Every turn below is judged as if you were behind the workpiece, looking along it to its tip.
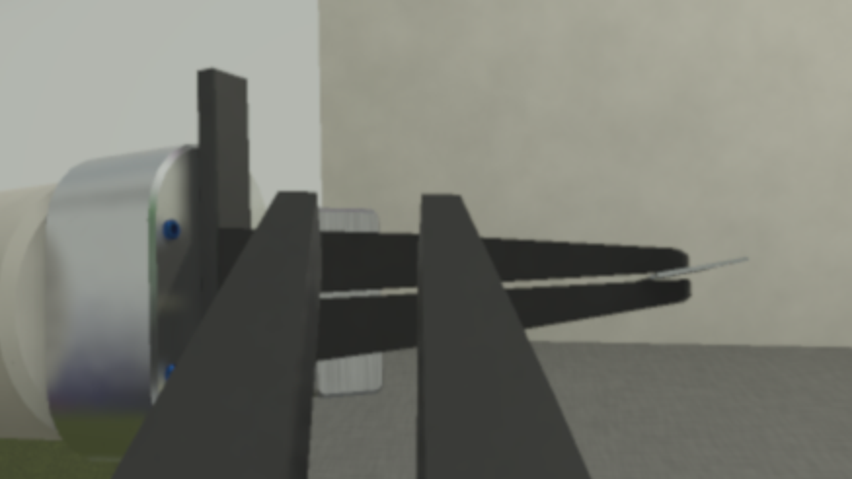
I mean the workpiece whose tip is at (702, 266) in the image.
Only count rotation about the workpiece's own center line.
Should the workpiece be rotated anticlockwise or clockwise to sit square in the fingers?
Anticlockwise
